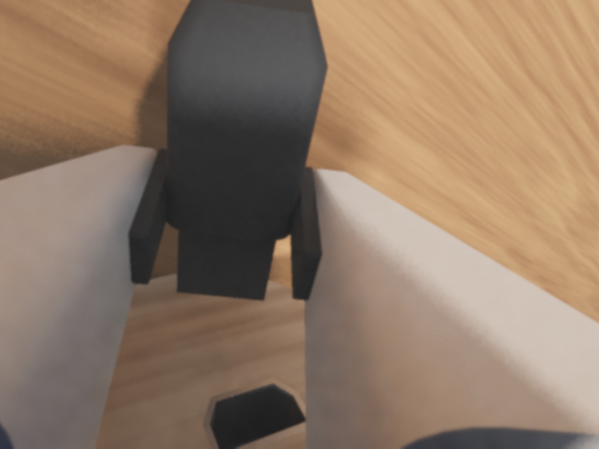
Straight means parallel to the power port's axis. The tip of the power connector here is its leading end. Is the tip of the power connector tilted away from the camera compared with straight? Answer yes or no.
yes
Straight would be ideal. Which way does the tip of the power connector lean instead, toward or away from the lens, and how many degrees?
Away from the lens, 6°
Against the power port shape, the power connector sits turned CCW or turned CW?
CW
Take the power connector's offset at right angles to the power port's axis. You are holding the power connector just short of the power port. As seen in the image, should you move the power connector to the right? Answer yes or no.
Yes
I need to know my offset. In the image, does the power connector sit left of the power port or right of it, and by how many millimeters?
Left of it, 9.3 mm
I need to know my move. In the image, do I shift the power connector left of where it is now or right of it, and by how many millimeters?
Right of it, 9.3 mm
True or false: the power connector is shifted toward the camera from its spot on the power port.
False
